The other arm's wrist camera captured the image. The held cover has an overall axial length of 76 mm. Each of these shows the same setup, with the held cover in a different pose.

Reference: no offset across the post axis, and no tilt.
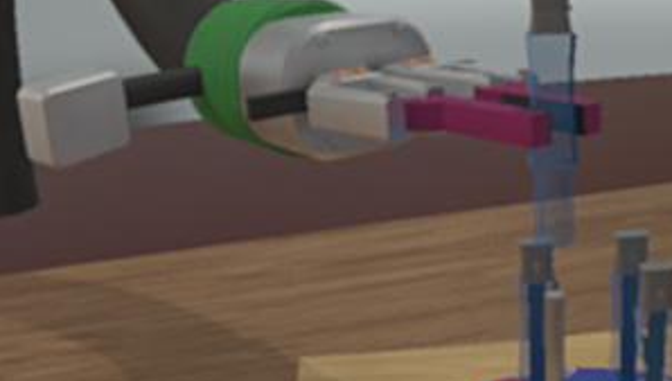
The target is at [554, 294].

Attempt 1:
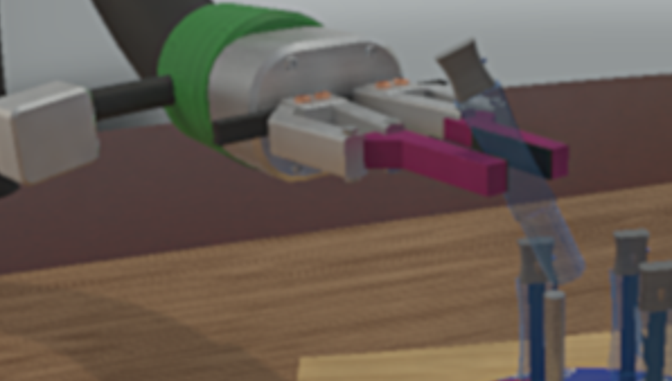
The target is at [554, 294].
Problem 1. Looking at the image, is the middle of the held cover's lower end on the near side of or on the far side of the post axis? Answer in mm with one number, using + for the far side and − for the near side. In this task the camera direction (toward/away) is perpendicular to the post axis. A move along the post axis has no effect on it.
-2

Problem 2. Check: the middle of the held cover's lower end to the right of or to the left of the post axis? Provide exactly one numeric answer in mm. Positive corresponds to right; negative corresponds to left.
4

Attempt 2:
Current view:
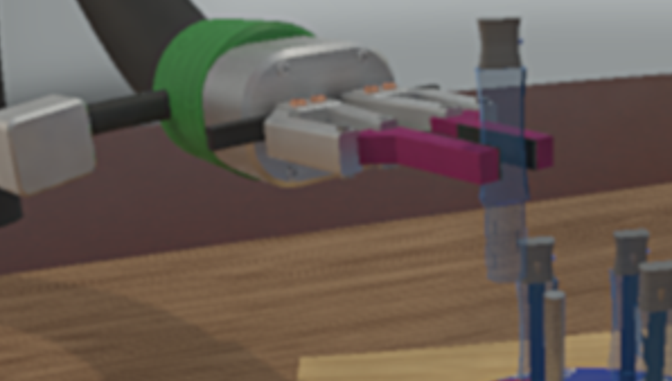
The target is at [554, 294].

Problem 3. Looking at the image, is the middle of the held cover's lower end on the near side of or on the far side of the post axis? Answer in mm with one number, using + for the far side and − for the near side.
-5

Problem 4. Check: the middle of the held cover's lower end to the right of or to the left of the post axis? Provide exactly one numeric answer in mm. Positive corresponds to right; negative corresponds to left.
-14

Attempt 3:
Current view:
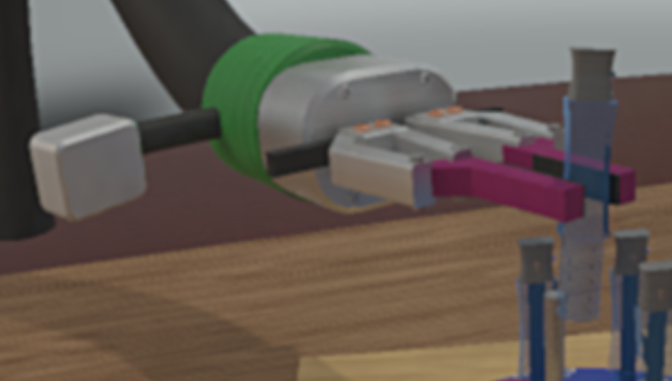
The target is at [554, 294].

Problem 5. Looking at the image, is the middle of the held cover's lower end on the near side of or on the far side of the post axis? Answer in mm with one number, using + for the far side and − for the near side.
-16

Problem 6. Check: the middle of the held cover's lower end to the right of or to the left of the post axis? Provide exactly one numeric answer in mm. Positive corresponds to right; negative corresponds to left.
7

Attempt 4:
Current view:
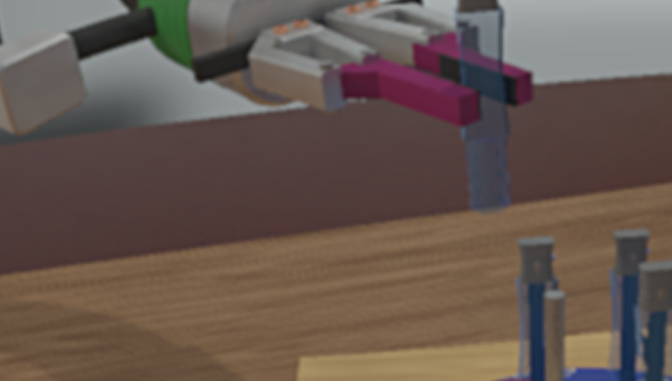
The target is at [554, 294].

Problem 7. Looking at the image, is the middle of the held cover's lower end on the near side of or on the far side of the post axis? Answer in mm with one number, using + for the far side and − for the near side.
11

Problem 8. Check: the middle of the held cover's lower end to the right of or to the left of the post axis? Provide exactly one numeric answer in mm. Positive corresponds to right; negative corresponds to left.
-19

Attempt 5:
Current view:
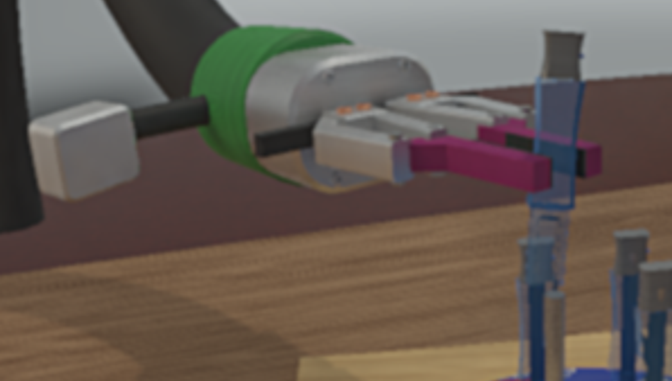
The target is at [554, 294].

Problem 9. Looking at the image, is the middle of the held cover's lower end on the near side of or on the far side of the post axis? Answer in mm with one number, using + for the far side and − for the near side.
1

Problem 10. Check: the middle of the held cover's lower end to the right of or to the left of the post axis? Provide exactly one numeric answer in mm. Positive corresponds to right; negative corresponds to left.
-3

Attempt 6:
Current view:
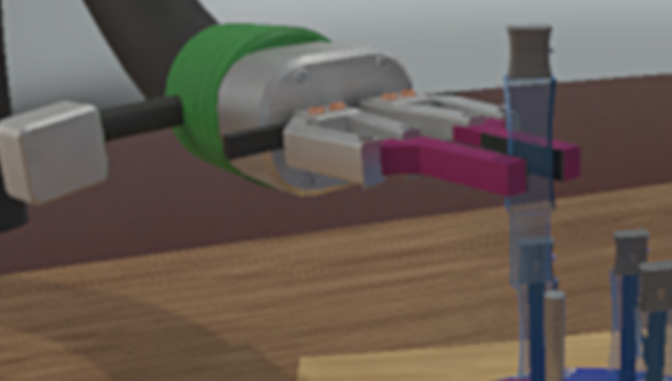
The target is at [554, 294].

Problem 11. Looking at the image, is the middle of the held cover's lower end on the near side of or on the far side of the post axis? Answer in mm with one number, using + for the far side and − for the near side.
-7

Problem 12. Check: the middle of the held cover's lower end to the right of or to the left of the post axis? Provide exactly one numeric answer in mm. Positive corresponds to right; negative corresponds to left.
-7

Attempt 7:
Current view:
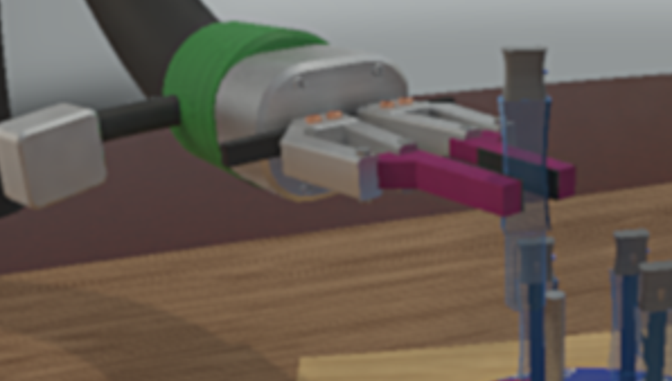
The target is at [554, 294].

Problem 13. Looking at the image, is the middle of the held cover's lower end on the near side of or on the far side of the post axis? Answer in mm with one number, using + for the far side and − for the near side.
-8

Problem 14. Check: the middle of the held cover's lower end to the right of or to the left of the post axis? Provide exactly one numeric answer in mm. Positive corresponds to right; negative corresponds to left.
-9
